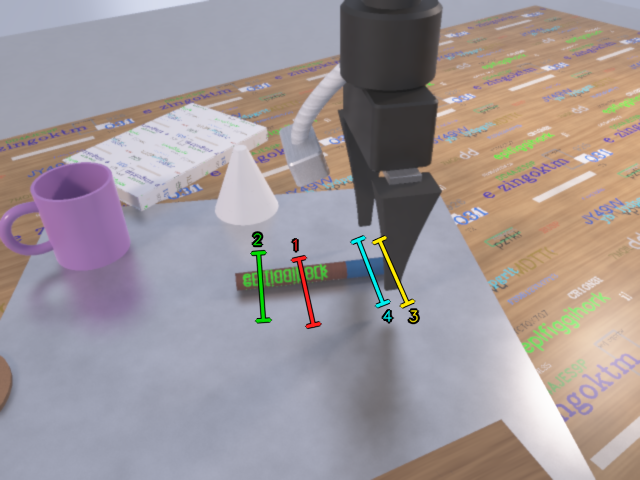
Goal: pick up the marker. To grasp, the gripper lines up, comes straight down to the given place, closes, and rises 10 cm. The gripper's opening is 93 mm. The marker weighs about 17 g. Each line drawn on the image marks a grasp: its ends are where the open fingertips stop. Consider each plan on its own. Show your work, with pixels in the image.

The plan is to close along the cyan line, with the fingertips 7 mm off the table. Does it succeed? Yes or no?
Open fingertips: [358, 239] and [382, 303]
Way in: clear.
The fingers overlap it by 10 mm from their tips.
Width at the pads: 15 mm
Once gripped, the pads press on it head-on.
Weight: about 17 g
Center of mass: [313, 273], 52 mm horizontally from the middle of where it's gripped
The pads can hold that.
Answer: Yes

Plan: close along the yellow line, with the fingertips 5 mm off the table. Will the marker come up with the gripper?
Open fingertips: [379, 240] and [407, 303]
Way in: clear.
The fingers overlap it by 12 mm from their tips.
Width at the pads: 15 mm
Once gripped, the pads press on it head-on.
Weight: about 17 g
Center of mass: [313, 273], 69 mm horizontally from the middle of where it's gripped
The pads can hold that.
Answer: Yes
